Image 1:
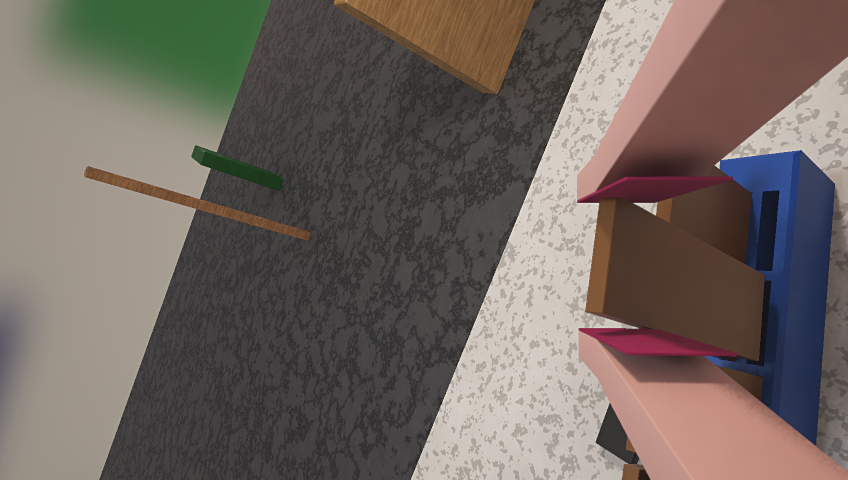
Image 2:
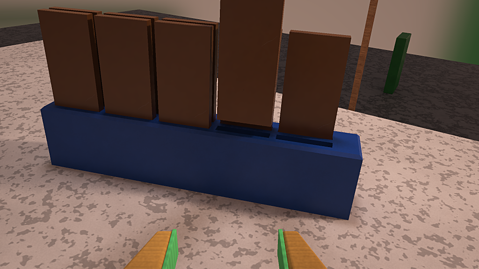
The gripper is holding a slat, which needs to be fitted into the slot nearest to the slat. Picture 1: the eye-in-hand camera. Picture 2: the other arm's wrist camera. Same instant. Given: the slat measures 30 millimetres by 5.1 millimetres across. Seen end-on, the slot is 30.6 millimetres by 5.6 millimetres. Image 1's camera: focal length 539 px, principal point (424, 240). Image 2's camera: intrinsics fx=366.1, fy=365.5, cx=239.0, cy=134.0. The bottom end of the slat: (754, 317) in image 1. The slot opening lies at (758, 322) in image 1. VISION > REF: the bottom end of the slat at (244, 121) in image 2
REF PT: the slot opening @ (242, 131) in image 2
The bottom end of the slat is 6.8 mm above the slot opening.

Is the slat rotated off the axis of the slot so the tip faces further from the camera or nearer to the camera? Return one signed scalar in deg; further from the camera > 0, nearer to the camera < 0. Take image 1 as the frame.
0

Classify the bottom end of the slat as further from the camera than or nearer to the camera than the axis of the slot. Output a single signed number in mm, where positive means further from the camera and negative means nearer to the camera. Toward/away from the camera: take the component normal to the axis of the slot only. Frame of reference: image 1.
-1
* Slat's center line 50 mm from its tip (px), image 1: (684, 288)
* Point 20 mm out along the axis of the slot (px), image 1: (734, 312)
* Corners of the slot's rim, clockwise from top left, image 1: (754, 279), (771, 280), (763, 366), (746, 363)
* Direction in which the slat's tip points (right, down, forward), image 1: [0.77, 0.26, 0.59]
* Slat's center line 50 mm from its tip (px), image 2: (250, 28)
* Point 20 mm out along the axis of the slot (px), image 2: (244, 98)
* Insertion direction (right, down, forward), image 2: [-0.05, 0.89, 0.45]
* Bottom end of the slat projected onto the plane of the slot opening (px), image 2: (243, 132)
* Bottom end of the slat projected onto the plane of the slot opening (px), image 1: (761, 320)

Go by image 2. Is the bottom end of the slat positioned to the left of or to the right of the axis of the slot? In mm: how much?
Right, 1 mm

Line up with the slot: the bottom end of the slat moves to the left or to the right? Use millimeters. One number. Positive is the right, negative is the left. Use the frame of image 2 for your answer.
-1
